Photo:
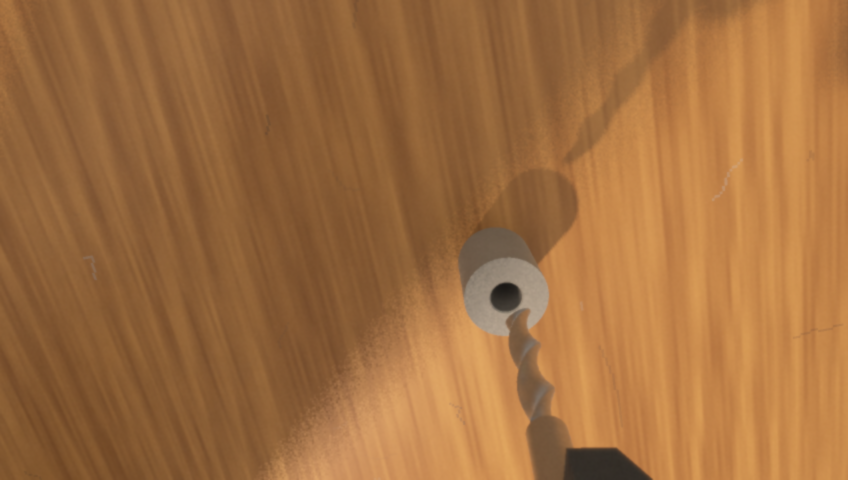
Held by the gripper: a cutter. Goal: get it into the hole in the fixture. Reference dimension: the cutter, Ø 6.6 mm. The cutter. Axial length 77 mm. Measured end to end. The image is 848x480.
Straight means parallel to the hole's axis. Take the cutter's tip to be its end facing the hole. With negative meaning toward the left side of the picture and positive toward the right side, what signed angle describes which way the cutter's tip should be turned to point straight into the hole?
-2°

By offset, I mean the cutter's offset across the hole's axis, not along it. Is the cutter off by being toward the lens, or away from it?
Toward the lens, 3 mm.

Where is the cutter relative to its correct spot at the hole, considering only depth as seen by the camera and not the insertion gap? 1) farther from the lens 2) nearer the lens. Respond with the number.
2

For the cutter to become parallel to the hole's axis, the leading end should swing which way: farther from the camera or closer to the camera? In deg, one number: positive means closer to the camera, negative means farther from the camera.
1
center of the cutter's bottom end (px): (517, 317)
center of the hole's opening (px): (506, 297)
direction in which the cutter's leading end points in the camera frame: [0.05, -0.30, 0.95]
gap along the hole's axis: 18 mm
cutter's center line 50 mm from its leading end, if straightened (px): (570, 464)
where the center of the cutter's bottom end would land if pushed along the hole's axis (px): (507, 287)
